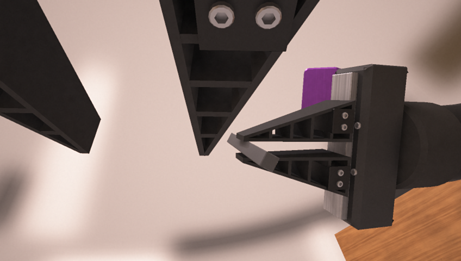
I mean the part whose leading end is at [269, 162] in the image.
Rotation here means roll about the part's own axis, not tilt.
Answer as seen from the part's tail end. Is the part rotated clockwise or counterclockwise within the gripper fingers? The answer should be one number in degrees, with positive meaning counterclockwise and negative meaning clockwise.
+27
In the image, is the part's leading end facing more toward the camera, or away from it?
toward
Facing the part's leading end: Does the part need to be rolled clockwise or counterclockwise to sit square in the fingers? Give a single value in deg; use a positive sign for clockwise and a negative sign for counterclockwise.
-27
